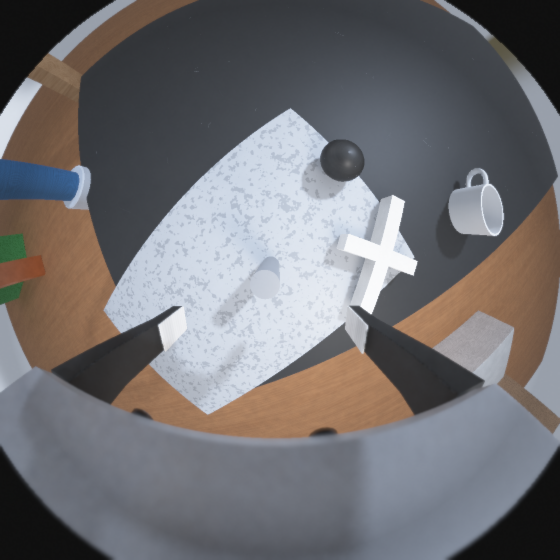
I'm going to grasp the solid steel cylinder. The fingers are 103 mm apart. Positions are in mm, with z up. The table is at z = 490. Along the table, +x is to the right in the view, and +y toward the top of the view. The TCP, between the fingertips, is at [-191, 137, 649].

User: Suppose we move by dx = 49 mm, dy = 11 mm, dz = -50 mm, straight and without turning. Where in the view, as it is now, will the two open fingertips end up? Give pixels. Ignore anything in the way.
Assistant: [264, 283] and [379, 282]

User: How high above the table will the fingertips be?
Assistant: 108 mm

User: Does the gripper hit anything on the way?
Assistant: Yes
